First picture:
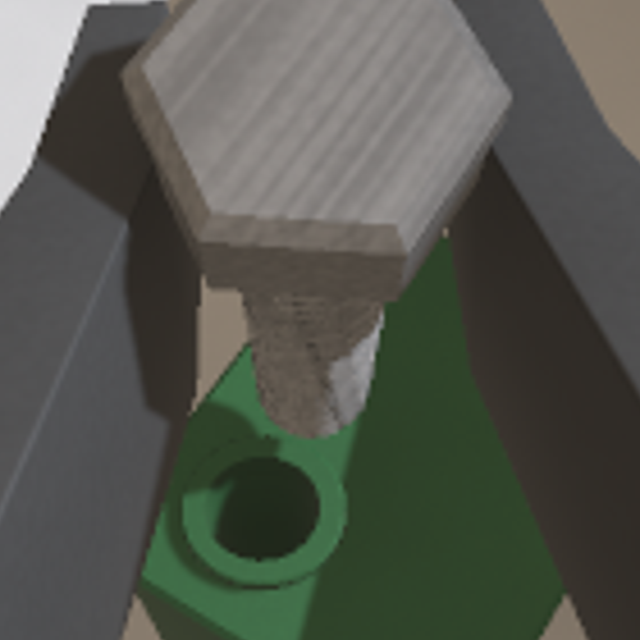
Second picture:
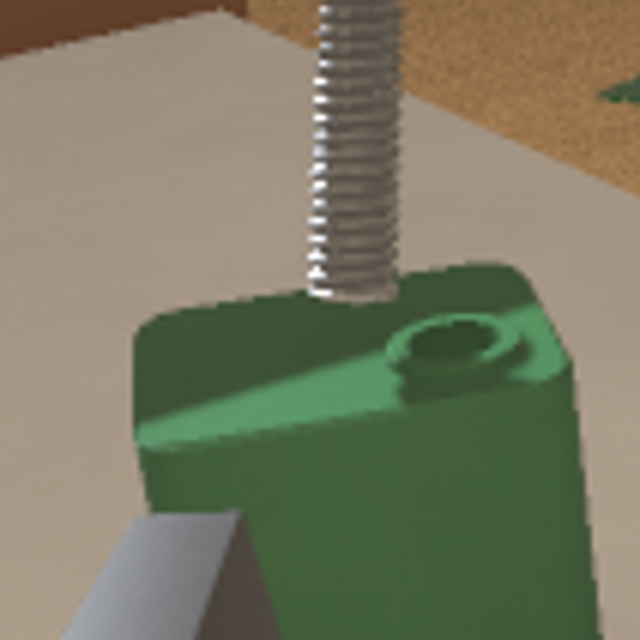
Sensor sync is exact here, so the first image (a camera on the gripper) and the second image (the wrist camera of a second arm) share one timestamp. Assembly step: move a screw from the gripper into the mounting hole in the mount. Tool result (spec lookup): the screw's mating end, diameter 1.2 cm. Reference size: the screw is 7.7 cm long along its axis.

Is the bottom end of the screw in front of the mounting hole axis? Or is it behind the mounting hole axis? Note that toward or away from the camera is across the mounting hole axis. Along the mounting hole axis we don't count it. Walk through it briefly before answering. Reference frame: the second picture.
The second picture: tip at x=353, y=294, mounting hole at x=453, y=339
The first picture: tip at x=312, y=387, mounting hole at x=262, y=508
Let g be the gap along the axis, d the offset away from the second picture's camera, and s the offset to the right in the second picture
s ≈ -12.2 mm
In the second picture it looks 7.4 mm out along the axis: 0.92 g + 0.39 d + 0.01 s = 7.4
In the first picture it looks 12.2 mm out along the axis: 0.33 g - 0.69 d - 0.64 s = 12.2
Solving: g = 9.0 mm, d = -2.0 mm
Answer: In front

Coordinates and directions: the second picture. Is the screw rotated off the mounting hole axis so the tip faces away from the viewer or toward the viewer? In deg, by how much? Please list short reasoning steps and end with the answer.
If it were straight, the screw would be seen about 69° from end-on
It's seen about 77° from end-on
Its back end leans 77 - 69 = 8° away from the viewer, so its tip points toward the viewer
Answer: Toward, 8°

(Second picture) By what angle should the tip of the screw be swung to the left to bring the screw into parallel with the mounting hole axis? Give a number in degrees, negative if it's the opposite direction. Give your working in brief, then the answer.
Tip at x=353, y=294
30 mm back along its center line: x=359, y=61
If it were straight, that would be at x=323, y=69
The difference has a component of 36.2 px to the right
At about 7.96 px/mm, that's 36.2 / 7.96 = 4.5 mm
Its back end leans asin(4.5 / 30) = 9° that way, so its tip points to the left
Answer: -9

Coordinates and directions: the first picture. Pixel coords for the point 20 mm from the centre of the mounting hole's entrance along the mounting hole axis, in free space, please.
x=250, y=442

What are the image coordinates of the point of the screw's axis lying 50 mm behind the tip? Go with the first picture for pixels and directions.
x=314, y=240

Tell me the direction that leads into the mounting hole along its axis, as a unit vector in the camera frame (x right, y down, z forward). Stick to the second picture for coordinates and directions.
[0.06, 0.94, 0.34]

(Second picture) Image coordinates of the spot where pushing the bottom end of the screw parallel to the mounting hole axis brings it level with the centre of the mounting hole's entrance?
x=362, y=358

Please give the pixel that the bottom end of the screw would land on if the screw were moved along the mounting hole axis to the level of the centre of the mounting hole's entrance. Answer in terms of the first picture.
x=314, y=419

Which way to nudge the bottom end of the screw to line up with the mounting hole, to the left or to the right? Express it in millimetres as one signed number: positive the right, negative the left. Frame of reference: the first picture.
-6.8
